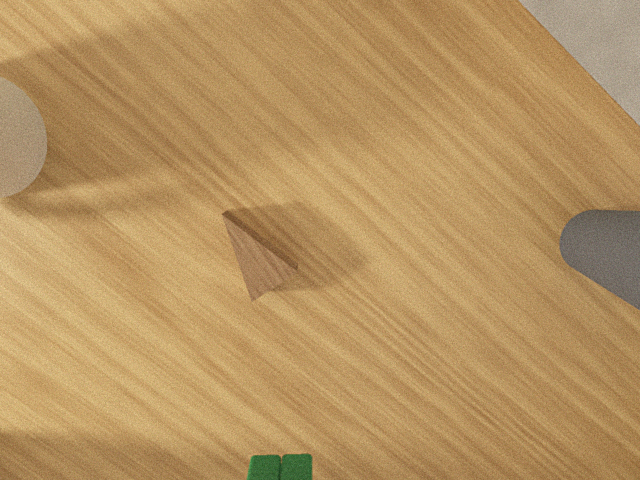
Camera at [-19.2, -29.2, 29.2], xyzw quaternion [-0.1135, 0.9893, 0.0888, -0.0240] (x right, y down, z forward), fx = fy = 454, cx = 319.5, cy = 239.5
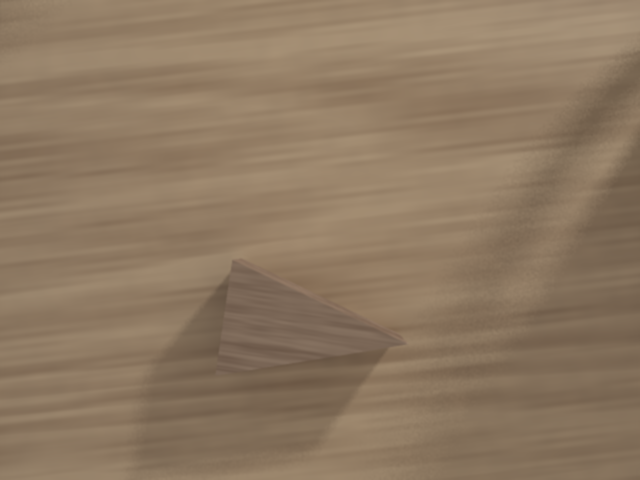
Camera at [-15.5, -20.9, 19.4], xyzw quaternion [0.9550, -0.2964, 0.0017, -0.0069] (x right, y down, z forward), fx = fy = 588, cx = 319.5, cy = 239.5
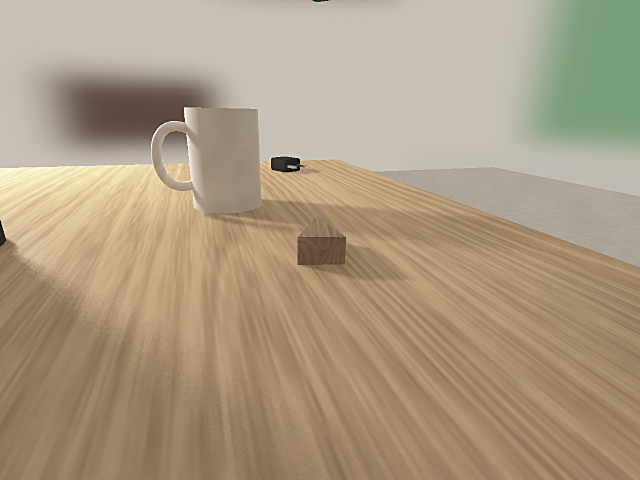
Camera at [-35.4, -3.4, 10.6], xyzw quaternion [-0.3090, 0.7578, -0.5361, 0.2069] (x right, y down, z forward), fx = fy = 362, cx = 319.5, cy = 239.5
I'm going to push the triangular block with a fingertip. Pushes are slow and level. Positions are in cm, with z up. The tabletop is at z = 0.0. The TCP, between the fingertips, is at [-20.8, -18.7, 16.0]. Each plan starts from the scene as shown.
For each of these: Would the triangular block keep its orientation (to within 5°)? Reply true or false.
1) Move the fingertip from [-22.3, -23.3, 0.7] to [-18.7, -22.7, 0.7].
false
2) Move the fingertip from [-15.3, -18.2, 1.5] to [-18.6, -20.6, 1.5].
false
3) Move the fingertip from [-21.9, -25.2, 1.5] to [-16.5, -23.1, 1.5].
false
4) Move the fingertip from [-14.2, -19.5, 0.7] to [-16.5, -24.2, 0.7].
false
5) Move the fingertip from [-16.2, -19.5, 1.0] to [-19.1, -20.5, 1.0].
false
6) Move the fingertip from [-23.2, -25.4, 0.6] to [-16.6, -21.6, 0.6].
false
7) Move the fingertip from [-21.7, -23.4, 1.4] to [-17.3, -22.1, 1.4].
false
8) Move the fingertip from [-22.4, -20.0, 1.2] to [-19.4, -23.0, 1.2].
false
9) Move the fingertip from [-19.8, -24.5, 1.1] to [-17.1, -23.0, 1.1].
false
